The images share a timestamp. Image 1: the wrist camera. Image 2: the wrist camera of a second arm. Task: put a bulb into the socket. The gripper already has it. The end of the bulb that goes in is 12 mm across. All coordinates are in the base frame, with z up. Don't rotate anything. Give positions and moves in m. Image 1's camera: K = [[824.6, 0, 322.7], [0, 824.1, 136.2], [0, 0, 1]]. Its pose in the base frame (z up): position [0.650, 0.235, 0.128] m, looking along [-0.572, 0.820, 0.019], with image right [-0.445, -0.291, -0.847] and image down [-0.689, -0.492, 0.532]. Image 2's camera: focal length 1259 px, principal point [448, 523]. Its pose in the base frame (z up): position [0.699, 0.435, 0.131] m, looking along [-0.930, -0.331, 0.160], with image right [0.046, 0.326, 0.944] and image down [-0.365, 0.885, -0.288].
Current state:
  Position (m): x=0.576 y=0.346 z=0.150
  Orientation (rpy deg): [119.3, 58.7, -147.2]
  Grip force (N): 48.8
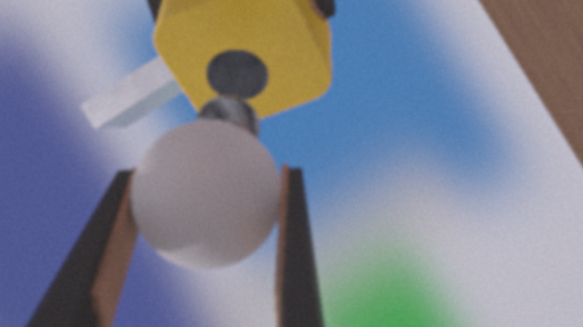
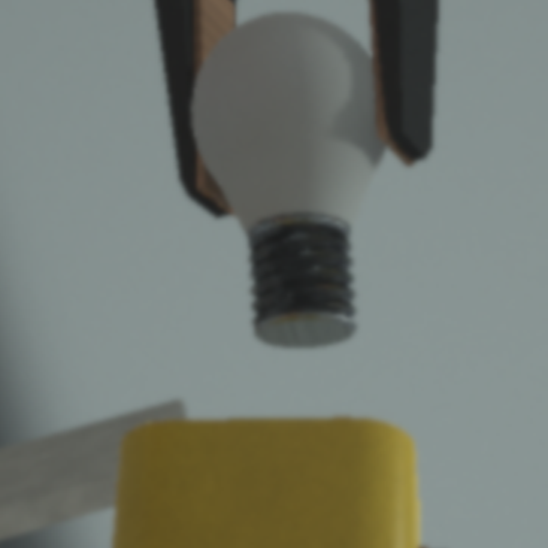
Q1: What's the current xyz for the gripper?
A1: x=0.576 y=0.346 z=0.150
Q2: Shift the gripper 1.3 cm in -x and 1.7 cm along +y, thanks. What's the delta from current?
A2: x=-0.013 y=0.017 z=0.000
